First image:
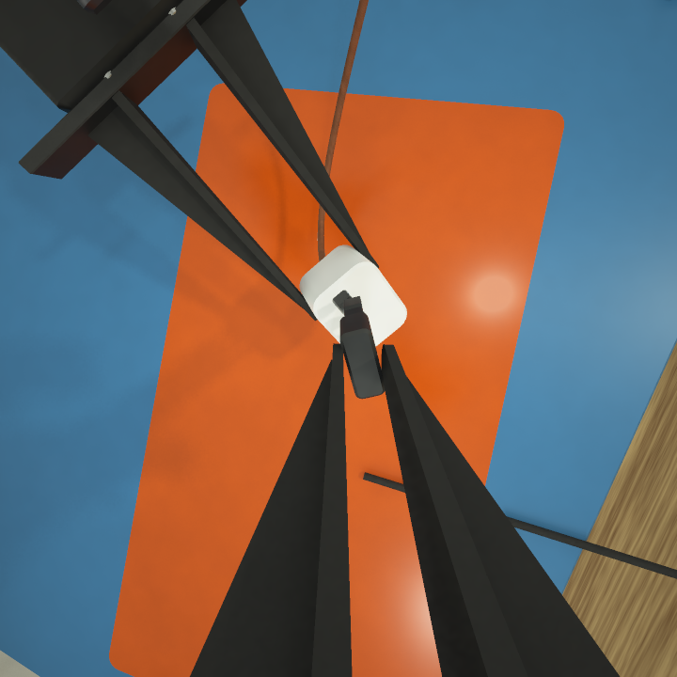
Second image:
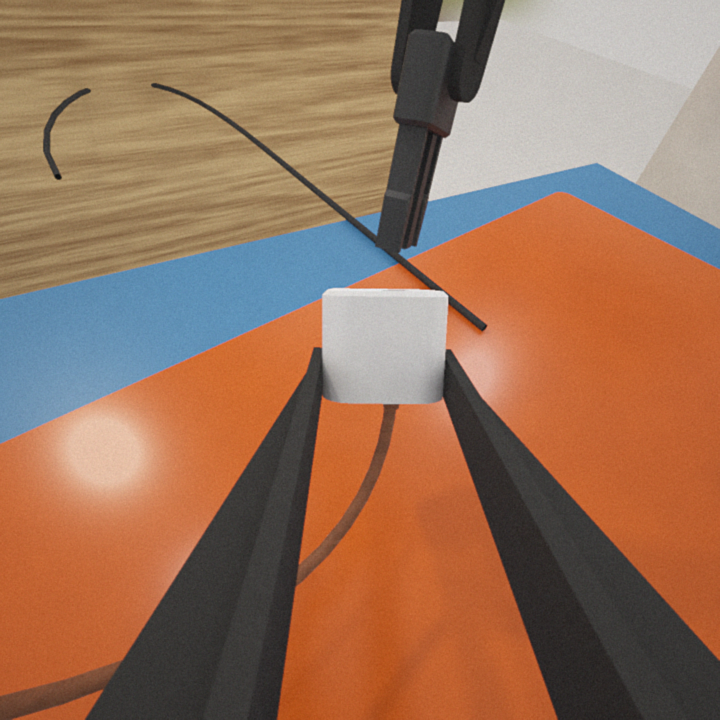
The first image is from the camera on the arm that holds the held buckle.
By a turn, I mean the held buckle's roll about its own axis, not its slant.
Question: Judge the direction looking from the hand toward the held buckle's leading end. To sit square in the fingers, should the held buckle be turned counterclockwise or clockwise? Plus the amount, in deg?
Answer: clockwise, 16°

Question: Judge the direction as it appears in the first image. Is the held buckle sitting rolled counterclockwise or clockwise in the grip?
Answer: counterclockwise

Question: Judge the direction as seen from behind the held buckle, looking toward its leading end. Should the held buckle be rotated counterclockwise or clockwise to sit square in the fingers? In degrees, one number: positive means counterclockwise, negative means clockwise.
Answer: -16
